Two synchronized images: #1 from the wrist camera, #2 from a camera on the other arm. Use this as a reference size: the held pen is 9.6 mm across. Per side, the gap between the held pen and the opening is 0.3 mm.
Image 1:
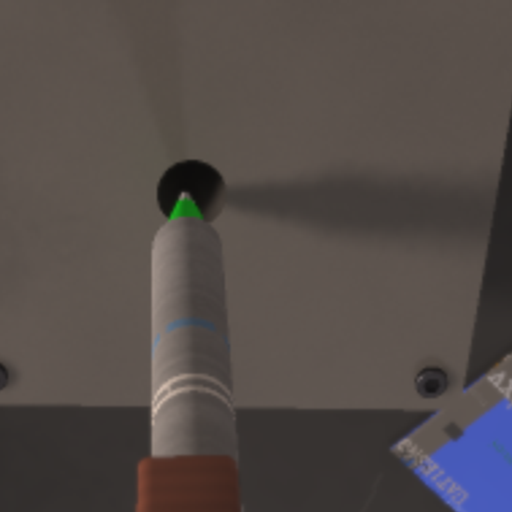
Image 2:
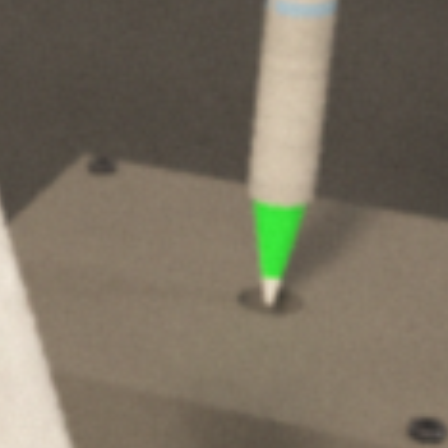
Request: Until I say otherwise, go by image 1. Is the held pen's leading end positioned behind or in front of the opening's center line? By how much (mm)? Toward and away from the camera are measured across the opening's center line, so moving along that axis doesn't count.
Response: 0.0 mm
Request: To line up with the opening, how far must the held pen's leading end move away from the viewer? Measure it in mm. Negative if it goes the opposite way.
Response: 0.0
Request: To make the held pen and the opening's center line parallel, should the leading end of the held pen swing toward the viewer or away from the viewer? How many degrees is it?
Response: toward, 1°
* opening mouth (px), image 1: (191, 194)
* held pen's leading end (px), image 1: (185, 194)
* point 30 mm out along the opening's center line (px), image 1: (196, 295)
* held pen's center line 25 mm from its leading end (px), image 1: (188, 274)
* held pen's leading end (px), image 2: (269, 302)
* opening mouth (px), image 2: (270, 300)
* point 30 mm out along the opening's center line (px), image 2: (294, 114)
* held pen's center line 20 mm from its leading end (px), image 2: (282, 179)
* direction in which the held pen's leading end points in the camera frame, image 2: [-0.01, 0.87, 0.49]
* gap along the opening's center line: 0.2 mm
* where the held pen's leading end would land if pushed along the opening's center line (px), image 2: (268, 303)
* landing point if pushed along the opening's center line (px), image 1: (185, 194)
